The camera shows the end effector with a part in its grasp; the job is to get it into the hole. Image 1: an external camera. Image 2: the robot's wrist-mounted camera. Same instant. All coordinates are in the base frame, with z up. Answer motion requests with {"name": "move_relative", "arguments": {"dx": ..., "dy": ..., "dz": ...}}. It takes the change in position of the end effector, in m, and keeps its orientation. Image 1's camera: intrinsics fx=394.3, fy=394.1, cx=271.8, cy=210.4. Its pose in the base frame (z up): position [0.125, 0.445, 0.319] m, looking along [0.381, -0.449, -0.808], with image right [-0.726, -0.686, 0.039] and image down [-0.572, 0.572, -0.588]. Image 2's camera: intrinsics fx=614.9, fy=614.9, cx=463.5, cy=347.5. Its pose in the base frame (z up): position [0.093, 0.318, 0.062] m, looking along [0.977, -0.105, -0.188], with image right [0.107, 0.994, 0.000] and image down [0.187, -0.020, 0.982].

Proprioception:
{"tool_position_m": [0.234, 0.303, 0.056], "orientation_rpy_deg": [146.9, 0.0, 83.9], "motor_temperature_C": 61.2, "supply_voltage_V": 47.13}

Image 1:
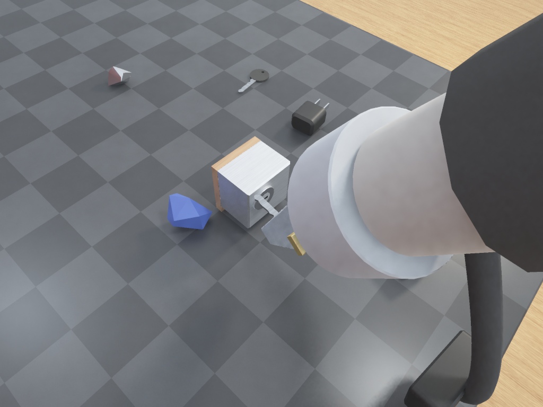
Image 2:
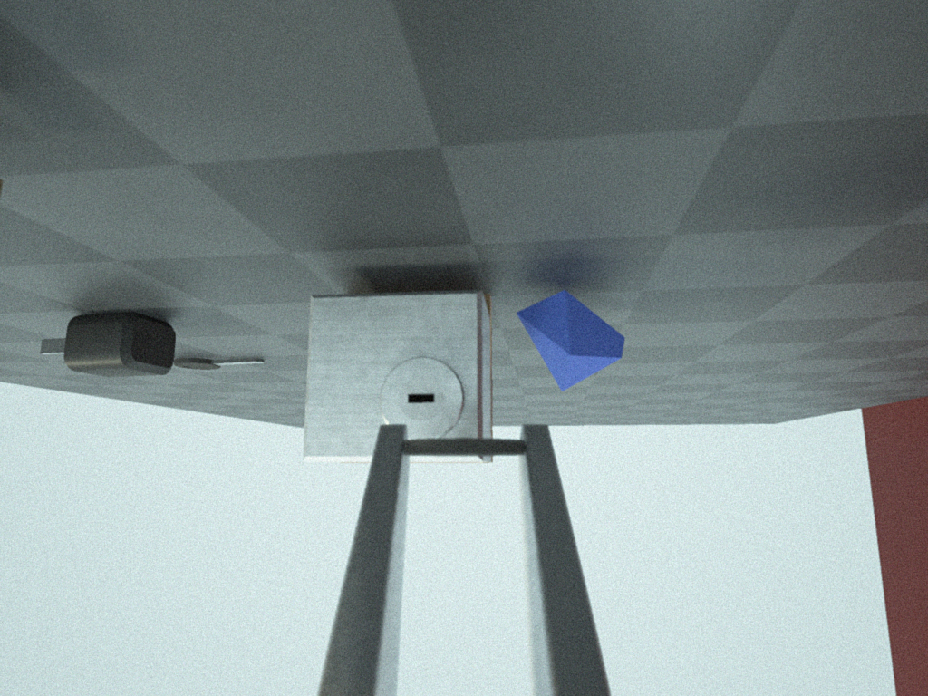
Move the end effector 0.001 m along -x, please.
{"name": "move_relative", "arguments": {"dx": -0.001, "dy": 0.000, "dz": 0.000}}
